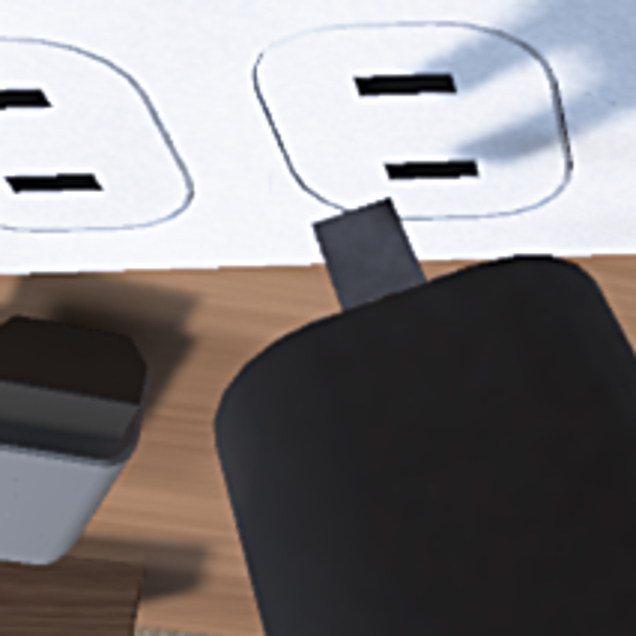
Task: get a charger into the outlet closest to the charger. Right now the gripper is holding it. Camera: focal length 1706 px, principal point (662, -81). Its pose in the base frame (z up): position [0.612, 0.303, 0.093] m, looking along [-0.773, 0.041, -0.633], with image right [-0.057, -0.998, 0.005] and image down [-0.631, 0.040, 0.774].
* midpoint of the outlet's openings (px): (418, 129)
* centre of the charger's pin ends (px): (365, 270)
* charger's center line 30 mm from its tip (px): (485, 579)
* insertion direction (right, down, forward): [0.00, -0.77, 0.63]
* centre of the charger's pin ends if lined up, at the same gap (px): (408, 237)

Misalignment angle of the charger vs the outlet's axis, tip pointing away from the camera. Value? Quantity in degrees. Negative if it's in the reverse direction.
+20.5

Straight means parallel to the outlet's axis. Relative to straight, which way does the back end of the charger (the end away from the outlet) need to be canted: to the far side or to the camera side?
Far side

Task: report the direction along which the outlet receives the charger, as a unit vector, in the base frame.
[0.00, 0.00, -1.00]

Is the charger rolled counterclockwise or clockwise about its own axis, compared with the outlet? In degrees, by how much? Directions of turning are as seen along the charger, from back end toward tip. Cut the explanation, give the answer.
clockwise, 2.8°

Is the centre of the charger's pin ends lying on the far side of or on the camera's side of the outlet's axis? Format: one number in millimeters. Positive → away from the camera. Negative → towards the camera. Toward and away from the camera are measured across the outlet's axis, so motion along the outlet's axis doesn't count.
+5.9

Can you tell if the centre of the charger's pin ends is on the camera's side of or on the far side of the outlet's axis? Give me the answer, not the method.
far side

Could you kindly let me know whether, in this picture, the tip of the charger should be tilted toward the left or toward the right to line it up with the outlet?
The tip should be tilted toward the right.

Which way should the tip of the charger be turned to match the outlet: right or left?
Right

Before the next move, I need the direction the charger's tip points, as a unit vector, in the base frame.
[-0.24, 0.41, -0.88]

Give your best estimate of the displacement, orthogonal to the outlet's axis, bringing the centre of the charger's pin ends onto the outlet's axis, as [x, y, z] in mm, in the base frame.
[5.0, -4.3, 0.0]
